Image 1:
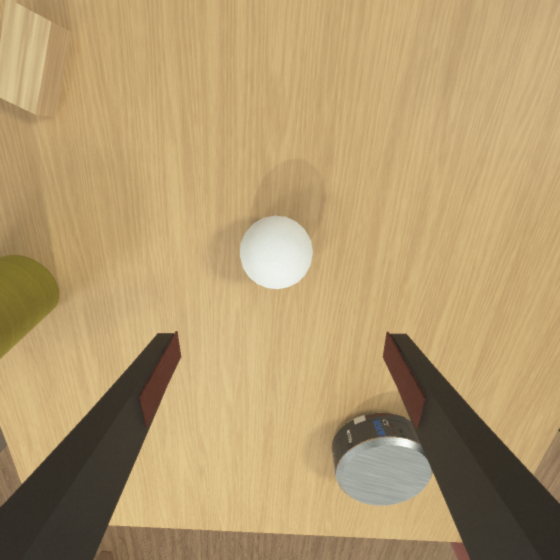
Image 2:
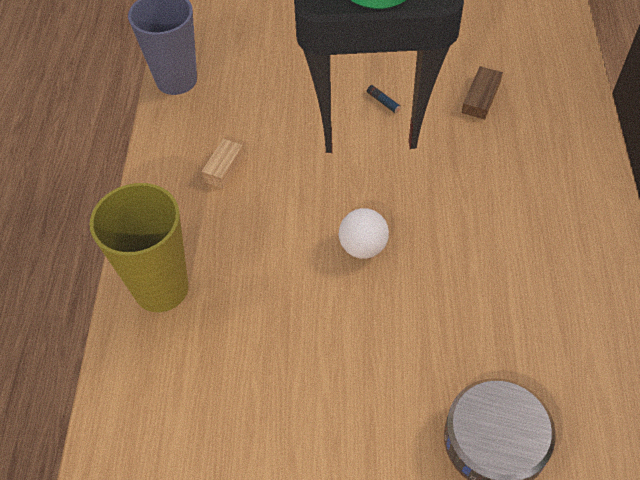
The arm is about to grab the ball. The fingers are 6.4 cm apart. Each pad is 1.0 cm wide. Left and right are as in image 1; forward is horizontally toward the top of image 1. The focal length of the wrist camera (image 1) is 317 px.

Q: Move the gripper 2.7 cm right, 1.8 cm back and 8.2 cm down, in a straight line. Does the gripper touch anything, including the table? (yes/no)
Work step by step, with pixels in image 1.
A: Path of the gripper's tip: (281, 344) to (328, 288)
Height above the table: 13.8 cm to 5.6 cm
Nothing is in the way.
Answer: no

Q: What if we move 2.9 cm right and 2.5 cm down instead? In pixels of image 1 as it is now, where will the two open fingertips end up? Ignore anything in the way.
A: (273, 307) and (440, 307)

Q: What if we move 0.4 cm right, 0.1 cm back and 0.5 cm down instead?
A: (195, 338) and (390, 338)
